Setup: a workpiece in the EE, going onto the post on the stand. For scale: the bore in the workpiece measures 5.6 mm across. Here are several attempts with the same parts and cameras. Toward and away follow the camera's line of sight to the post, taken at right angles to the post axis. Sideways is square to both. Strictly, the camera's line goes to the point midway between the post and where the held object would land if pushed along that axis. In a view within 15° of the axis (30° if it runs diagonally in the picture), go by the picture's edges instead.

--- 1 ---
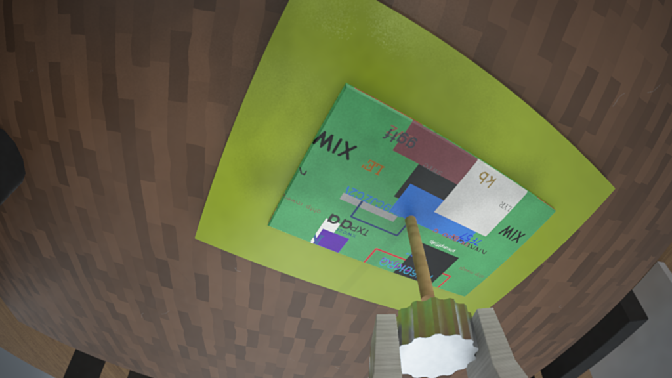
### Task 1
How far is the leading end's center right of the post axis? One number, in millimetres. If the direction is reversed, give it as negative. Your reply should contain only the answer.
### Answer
-0.5
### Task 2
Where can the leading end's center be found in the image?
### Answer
[431, 323]
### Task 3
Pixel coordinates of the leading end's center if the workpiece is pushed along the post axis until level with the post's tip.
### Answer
[426, 297]
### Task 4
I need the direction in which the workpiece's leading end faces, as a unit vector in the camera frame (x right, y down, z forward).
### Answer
[0.11, -0.51, 0.85]
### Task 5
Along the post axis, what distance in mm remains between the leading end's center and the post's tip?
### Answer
11.5 mm

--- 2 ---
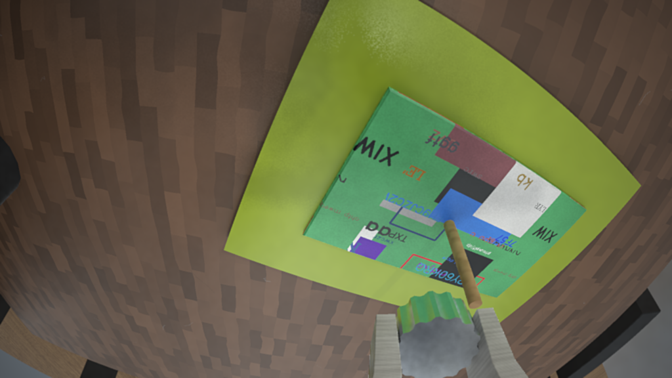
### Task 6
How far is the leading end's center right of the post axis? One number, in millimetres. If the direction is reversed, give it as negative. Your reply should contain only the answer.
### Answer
-17.3
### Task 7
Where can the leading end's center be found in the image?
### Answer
[430, 324]
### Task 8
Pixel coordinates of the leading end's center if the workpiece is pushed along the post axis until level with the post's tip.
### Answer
[428, 309]
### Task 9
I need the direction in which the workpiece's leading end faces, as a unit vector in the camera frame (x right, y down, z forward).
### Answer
[0.09, -0.25, 0.96]
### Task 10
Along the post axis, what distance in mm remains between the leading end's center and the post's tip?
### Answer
6.2 mm

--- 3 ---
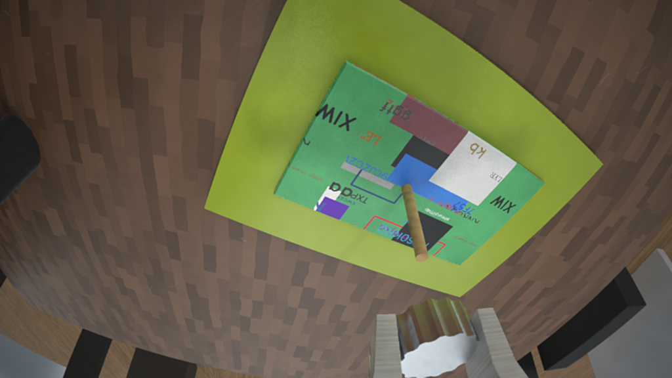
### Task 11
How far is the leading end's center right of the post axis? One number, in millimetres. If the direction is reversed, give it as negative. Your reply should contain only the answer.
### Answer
-2.4
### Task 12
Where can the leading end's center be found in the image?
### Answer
[427, 323]
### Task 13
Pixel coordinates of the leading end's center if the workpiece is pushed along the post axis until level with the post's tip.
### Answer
[415, 257]
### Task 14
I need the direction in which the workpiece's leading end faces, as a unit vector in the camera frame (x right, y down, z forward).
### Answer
[-0.09, -0.53, 0.85]
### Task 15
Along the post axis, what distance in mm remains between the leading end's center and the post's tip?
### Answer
30.1 mm

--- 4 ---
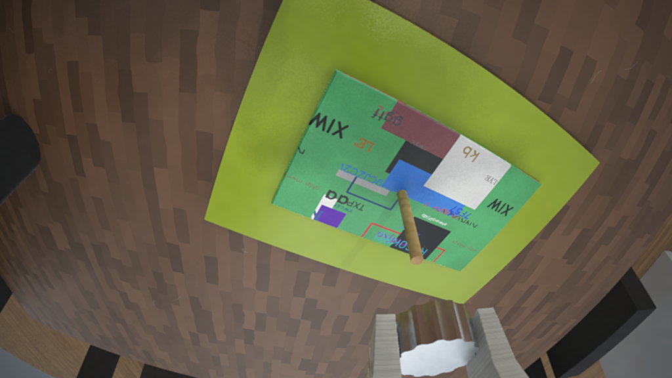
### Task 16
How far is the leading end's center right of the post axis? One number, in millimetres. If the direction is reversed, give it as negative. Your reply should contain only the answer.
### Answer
0.0
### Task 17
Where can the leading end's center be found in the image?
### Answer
[429, 323]
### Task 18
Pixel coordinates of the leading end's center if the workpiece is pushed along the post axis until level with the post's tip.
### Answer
[417, 260]
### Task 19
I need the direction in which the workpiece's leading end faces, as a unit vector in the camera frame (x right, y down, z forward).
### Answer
[0.01, -0.58, 0.81]
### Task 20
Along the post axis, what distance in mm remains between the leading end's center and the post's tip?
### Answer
29.8 mm

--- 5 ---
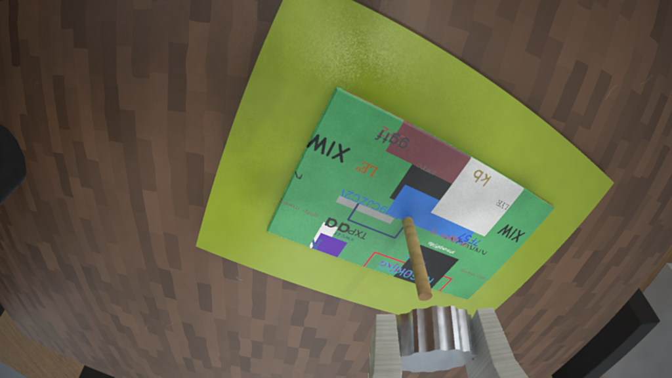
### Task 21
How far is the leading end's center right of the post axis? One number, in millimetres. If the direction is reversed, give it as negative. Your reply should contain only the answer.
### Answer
0.0
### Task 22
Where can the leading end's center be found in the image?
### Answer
[431, 322]
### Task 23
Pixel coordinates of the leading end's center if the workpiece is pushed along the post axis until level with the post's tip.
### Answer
[425, 296]
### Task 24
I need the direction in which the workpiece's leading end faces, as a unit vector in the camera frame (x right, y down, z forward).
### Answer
[0.07, -0.71, 0.70]
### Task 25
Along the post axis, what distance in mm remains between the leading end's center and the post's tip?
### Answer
11.9 mm

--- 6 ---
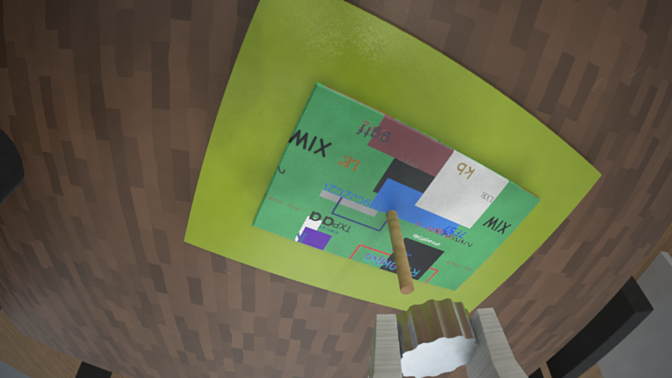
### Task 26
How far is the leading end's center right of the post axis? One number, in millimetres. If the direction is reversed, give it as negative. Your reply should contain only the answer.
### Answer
5.2
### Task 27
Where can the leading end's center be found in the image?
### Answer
[428, 323]
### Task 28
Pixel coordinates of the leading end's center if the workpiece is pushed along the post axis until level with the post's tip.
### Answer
[421, 289]
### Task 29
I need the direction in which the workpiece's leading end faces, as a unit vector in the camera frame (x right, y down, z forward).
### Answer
[-0.04, -0.55, 0.83]
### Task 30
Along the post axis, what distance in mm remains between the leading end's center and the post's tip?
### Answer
15.2 mm

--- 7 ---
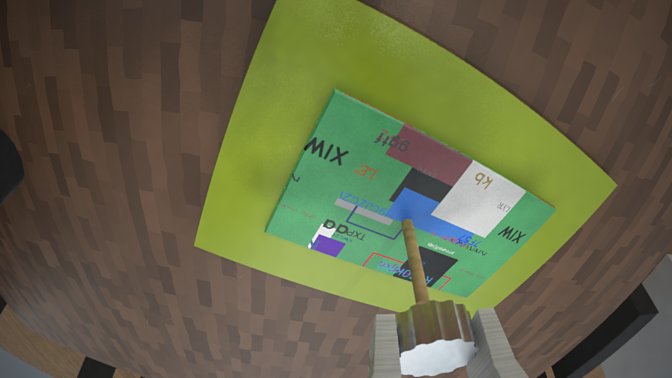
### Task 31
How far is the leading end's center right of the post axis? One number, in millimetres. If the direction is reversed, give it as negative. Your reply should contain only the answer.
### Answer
1.2
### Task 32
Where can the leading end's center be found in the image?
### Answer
[430, 322]
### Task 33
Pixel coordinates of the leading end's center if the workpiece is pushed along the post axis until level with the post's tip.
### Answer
[425, 301]
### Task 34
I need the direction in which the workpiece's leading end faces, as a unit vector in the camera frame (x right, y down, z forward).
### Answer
[0.02, -0.58, 0.81]
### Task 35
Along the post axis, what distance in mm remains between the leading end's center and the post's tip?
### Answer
9.6 mm

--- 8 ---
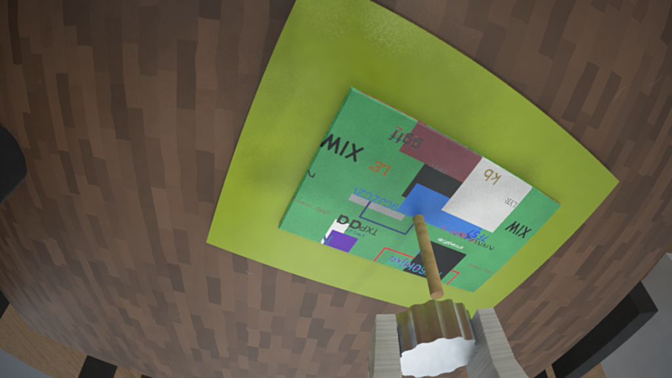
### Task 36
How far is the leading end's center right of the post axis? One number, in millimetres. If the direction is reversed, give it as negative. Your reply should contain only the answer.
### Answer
-4.8
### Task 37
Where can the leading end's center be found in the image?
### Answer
[429, 323]
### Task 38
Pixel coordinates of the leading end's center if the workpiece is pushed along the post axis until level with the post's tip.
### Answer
[423, 292]
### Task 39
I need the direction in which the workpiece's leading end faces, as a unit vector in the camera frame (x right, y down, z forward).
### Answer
[0.00, -0.56, 0.83]
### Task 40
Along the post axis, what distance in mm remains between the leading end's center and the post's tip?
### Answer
13.6 mm
